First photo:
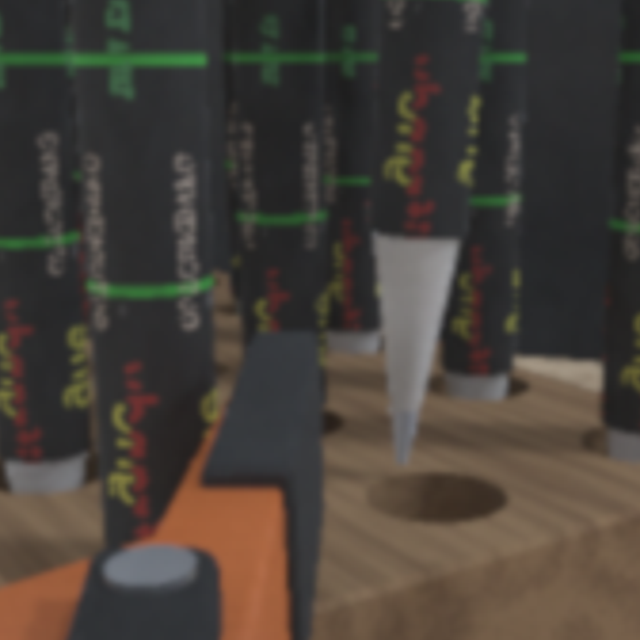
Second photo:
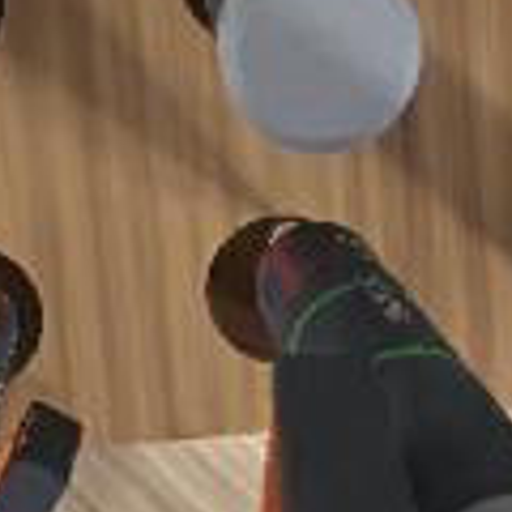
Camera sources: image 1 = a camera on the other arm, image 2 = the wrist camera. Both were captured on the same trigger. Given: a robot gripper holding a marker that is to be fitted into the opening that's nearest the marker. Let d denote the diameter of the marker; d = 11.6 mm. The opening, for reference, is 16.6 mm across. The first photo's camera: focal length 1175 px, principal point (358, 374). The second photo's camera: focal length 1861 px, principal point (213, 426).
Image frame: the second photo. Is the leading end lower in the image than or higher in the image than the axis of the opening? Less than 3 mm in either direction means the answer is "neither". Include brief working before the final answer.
Leading end at (281, 226), opening at (282, 290)
Gap along the axis ≈ 1.8 mm
Pushed straight in, it lands at (280, 222)
Its miss has a component of 67.4 px toward the top of the picture
Scale that way ≈ 9.1 px/mm
Offset = 67.4 / 9.1 = 7.4 mm
Final answer: Higher

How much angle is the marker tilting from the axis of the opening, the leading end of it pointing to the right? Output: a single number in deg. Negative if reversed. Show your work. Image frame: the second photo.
Leading end at (281, 226)
50 mm back along its center line: (355, 343)
If it were straight, that would be at (315, 344)
The difference has a component of 40.9 px to the right
At about 12.35 px/mm, that's 40.9 / 12.35 = 3.3 mm
Its tail end leans asin(3.3 / 50) = 4° that way, so its leading end points to the left
Final answer: -4

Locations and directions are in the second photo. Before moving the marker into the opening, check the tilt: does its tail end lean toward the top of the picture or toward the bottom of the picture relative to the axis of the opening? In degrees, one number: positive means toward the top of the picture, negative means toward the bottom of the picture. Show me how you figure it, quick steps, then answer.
Leading end at (281, 226)
50 mm back along its center line: (355, 343)
If it were straight, that would be at (315, 344)
The difference has a component of 0.4 px toward the top of the picture
At about 11.98 px/mm, that's 0.4 / 11.98 = 0.0 mm
Its tail end leans asin(0.0 / 50) = 0° that way
Final answer: 0
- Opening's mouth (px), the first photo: (436, 496)
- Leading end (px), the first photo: (401, 463)
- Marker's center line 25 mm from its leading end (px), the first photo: (415, 257)
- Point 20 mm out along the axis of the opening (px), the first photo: (438, 328)
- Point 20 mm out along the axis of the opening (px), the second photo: (293, 335)
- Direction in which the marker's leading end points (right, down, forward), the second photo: [-0.09, -0.29, 0.95]
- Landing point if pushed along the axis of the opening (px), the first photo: (401, 477)

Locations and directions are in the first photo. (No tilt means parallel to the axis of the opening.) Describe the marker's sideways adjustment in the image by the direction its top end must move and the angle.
Left, 3°

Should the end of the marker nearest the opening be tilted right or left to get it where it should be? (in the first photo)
right
